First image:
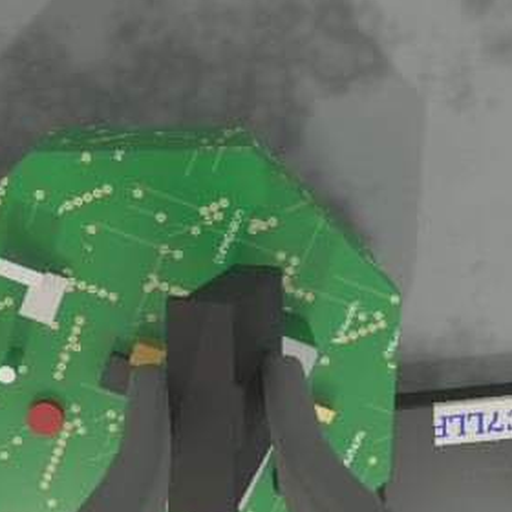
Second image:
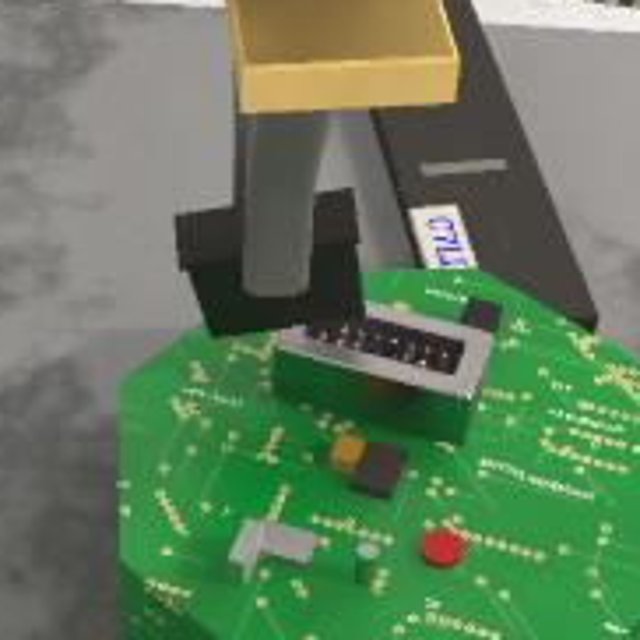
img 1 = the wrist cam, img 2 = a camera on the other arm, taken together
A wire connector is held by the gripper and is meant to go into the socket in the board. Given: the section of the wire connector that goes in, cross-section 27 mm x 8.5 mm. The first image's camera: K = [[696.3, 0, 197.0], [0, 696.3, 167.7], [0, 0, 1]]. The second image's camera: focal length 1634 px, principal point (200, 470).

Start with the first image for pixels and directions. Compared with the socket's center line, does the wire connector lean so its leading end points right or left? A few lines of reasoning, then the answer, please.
Leading end at (257, 345)
20 mm back along its center line: (220, 388)
If it were straight, that would be at (270, 415)
The difference has a component of 45.8 px left
At about 7.27 px/mm, that's 45.8 / 7.27 = 6.3 mm
Its back end leans asin(6.3 / 20) = 18° that way, so its leading end points right
Final answer: right
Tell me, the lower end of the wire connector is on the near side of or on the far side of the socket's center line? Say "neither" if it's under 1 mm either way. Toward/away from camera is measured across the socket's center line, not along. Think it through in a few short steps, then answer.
The first image: leading end at (257, 345), socket at (238, 419)
The second image: leading end at (285, 307), socket at (384, 339)
Let g be the gap along the axis, d the offset away from the first image's camera, and s the offset to the right in the first image
s ≈ 5.0 mm
In the first image it looks -11.1 mm out along the axis: 0.55 g + 0.84 d - 0.03 s = -11.1
In the second image it looks -17.4 mm across the axis (right is positive): 0.95 d - 0.31 s = -17.4
Solving: g = 5.6 mm, d = -16.7 mm
Final answer: near side
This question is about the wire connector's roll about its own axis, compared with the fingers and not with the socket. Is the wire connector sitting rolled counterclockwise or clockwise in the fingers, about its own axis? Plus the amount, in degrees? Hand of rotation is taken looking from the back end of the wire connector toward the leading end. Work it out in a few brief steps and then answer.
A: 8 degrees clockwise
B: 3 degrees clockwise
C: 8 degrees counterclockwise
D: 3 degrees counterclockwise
Across its leading end, its midline runs from (232, 343) to (282, 348)
Square in the fingers, that would run from (232, 344) to (282, 346)
So it's rolled about 3° clockwise
Final answer: B
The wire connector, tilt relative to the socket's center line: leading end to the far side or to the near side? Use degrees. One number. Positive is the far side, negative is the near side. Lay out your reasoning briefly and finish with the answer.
Leading end at (257, 345)
20 mm back along its center line: (220, 388)
If it were straight, that would be at (270, 415)
The difference has a component of 26.9 px to the near side
At about 6.51 px/mm, that's 26.9 / 6.51 = 4.1 mm
Its back end leans asin(4.1 / 20) = 12° that way, so its leading end points to the far side
Final answer: 12
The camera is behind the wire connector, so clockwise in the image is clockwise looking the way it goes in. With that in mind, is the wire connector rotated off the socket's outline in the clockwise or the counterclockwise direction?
It's rotated off in the counterclockwise direction.
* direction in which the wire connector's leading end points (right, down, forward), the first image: [0.34, -0.06, 0.94]
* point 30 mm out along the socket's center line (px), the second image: (399, 203)
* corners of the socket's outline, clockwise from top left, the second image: (317, 303), (467, 341), (454, 376), (301, 336)
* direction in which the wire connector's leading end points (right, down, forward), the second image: [0.16, 0.35, 0.92]
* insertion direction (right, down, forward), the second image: [0.00, 0.66, 0.76]
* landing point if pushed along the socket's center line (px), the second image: (284, 329)
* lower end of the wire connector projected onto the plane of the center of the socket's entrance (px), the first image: (254, 330)
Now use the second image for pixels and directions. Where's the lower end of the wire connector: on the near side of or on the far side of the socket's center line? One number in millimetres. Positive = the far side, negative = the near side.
0.4
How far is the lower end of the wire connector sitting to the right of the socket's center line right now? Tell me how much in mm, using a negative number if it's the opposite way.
-17.4
